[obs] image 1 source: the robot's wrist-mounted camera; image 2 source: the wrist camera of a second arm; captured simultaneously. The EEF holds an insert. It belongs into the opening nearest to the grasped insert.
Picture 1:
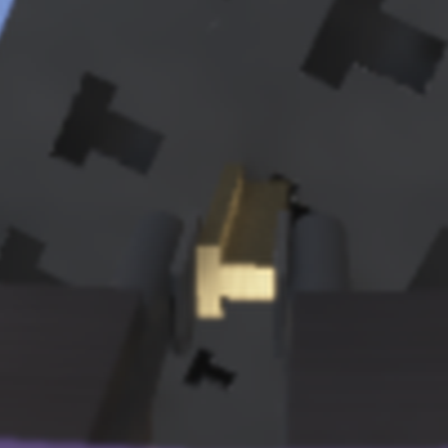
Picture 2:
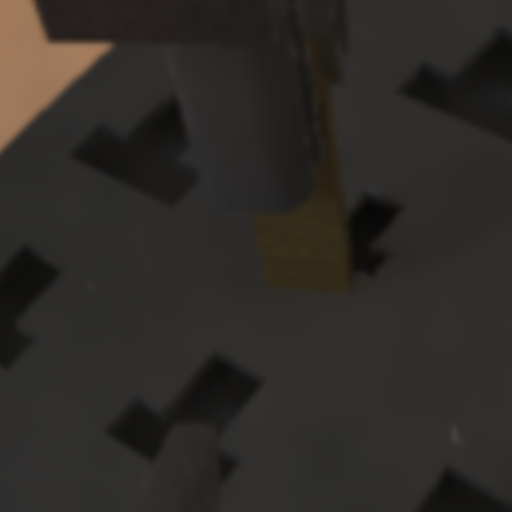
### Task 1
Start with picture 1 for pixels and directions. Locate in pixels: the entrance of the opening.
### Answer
[291, 219]
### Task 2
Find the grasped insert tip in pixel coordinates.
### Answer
[257, 194]
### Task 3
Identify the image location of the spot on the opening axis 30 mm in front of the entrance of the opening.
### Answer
[287, 294]
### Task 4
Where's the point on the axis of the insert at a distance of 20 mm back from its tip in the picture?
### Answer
[246, 239]
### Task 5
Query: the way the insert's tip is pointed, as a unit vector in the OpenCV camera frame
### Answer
[0.03, -0.20, 0.98]
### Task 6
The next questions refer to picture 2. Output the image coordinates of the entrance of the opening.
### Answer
[359, 227]
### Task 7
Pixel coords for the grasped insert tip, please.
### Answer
[315, 257]
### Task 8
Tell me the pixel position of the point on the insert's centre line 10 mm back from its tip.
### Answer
[307, 208]
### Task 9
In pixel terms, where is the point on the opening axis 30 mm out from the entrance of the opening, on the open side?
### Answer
[339, 59]
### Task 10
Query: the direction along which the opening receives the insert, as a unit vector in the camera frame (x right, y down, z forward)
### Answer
[0.08, 0.48, 0.87]
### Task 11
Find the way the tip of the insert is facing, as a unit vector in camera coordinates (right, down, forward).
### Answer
[0.07, 0.45, 0.89]
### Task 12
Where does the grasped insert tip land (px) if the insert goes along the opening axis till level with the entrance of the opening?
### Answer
[316, 258]
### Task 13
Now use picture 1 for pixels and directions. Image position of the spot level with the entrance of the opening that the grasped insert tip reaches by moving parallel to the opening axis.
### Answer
[257, 193]
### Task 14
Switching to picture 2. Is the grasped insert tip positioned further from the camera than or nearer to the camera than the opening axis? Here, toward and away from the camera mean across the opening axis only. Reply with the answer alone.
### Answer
nearer
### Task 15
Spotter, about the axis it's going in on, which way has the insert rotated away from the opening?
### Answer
Counterclockwise
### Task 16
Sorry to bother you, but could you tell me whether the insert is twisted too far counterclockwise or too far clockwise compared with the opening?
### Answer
Counterclockwise
